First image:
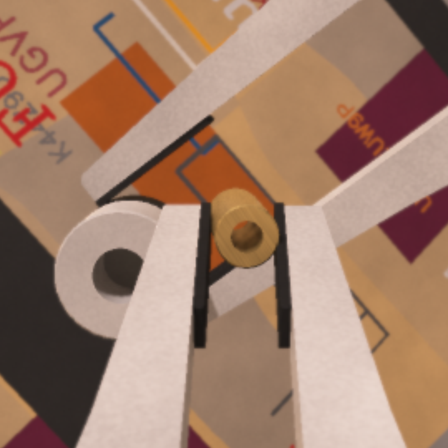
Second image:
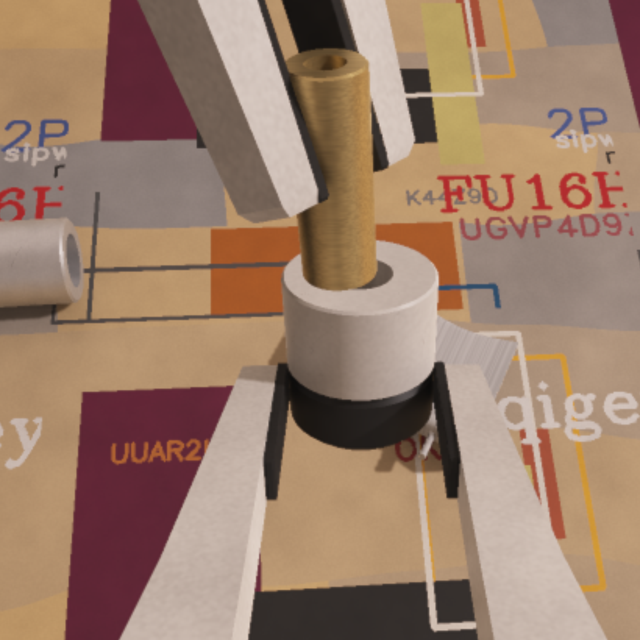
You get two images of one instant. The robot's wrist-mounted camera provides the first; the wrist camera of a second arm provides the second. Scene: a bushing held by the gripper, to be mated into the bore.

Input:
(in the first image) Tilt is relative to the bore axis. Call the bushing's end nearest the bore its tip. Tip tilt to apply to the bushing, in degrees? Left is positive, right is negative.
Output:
-4°
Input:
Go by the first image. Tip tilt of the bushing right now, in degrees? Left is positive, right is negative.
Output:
+4°
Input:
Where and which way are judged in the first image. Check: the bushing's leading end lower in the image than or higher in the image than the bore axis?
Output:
Higher
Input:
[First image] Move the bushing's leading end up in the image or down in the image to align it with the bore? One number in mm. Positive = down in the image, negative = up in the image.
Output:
12.3
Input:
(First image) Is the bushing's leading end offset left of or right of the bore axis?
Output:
Right
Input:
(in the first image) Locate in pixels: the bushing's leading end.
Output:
(235, 215)
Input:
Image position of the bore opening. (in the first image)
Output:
(120, 276)
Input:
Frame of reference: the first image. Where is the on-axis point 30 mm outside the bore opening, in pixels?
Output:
(94, 316)
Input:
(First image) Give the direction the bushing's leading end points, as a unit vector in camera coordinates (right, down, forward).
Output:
[-0.10, -0.15, 0.98]
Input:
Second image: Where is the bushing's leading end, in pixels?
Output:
(339, 270)
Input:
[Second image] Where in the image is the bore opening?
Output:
(359, 273)
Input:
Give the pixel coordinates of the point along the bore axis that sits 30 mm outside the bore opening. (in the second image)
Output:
(357, 63)
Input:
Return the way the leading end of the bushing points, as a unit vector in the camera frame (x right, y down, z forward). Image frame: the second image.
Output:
[0.03, 0.75, 0.66]
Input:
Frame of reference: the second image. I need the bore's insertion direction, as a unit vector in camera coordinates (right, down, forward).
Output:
[0.00, 0.80, 0.60]
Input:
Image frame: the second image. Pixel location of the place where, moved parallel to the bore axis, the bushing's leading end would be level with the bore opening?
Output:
(342, 361)
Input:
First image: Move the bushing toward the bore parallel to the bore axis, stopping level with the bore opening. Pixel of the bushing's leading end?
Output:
(235, 206)
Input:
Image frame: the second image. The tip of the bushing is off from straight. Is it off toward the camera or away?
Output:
away
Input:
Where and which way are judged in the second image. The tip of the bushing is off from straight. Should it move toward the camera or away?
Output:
toward
